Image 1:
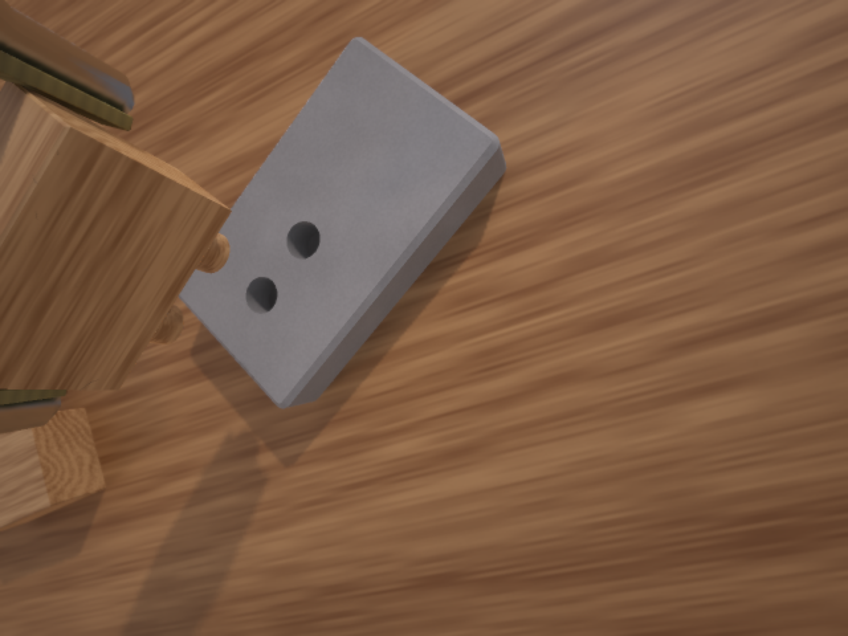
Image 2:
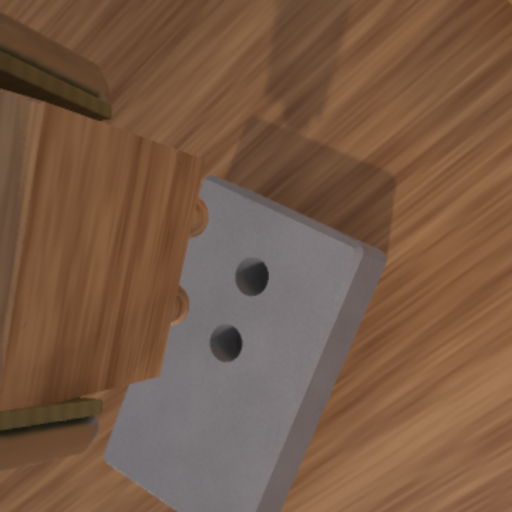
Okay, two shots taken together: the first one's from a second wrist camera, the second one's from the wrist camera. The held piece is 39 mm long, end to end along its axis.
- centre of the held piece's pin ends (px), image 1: (192, 289)
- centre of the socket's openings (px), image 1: (282, 268)
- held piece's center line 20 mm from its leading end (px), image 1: (100, 264)
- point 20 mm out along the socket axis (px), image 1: (227, 253)
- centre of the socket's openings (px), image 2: (238, 310)
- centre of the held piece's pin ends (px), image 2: (181, 260)
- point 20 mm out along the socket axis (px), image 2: (174, 307)
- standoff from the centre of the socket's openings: 22.5 mm
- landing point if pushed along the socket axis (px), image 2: (253, 271)
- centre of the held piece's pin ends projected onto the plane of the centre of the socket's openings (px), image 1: (258, 299)
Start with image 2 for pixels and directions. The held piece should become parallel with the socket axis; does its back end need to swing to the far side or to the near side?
far side
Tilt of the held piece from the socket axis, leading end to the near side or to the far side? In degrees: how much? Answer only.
4.9° to the far side
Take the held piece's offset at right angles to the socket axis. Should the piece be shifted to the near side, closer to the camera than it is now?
No
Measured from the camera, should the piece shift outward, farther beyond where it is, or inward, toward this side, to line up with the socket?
Outward
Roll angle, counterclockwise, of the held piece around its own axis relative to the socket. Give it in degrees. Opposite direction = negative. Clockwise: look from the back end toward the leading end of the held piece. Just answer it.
6.8
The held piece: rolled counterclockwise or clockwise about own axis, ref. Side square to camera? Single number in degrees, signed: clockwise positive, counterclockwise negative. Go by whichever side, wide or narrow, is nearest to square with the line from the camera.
13.8
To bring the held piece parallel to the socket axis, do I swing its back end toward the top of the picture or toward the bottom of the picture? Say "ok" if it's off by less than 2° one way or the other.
up
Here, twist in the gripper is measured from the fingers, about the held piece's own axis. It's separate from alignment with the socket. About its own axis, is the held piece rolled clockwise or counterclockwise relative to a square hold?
clockwise
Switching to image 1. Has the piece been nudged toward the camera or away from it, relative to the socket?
Away from it
